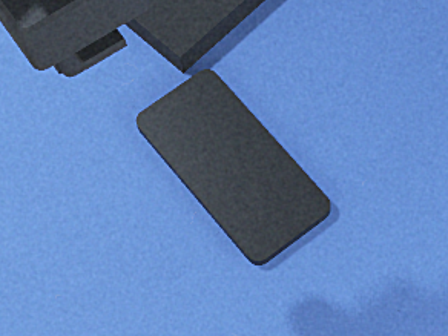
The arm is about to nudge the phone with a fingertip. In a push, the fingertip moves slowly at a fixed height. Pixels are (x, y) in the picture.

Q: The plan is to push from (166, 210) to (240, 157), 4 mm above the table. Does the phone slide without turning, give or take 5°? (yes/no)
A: yes
